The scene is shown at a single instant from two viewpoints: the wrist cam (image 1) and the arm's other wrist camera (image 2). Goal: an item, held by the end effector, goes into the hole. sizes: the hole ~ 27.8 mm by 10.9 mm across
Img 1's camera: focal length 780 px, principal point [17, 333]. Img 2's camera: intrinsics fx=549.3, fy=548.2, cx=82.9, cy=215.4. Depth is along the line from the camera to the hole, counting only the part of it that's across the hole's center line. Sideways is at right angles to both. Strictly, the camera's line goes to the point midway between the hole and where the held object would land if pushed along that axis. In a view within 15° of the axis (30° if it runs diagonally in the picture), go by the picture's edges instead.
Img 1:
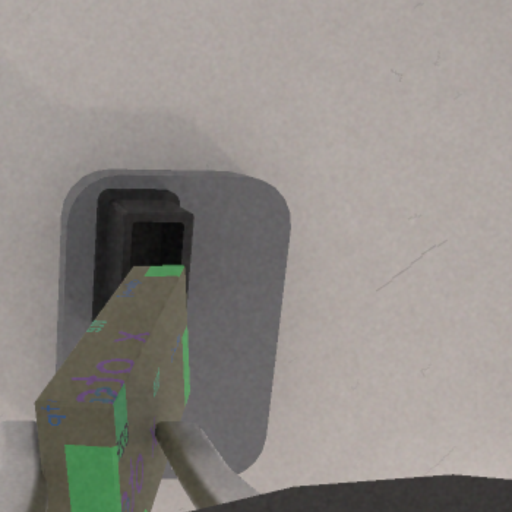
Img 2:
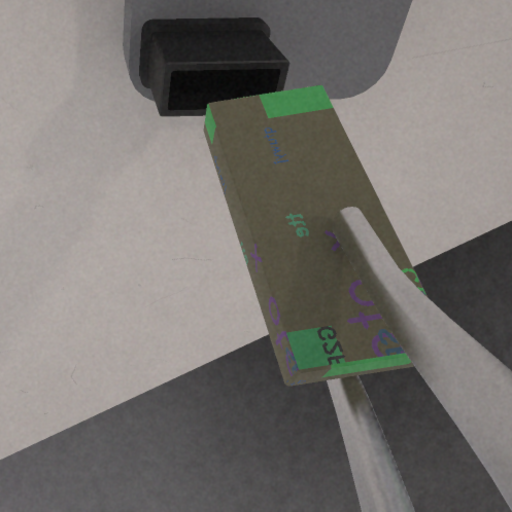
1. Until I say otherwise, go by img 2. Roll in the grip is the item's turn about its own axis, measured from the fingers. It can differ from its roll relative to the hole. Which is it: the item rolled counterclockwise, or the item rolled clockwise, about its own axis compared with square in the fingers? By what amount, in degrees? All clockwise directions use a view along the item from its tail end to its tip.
Counterclockwise, 7.9 deg
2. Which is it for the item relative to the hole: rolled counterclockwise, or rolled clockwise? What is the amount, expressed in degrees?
Counterclockwise, 6.9 deg
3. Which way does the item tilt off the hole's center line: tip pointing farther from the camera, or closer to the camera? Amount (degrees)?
Closer, 19.9 deg
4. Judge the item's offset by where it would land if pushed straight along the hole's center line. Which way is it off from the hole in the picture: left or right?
Right
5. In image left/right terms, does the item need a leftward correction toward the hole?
Yes
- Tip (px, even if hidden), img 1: [162, 330]
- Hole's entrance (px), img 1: [154, 287]
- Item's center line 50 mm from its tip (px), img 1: [105, 447]
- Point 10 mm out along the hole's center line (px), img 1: [163, 298]
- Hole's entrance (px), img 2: [223, 89]
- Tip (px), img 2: [260, 107]
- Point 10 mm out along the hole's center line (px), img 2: [233, 107]
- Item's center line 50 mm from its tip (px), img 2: [337, 298]
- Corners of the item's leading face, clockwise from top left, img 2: [208, 102], [319, 85], [309, 111], [204, 128]
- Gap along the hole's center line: 10.4 mm
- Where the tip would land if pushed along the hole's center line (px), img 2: [248, 89]
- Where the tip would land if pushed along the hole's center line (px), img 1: [152, 316]
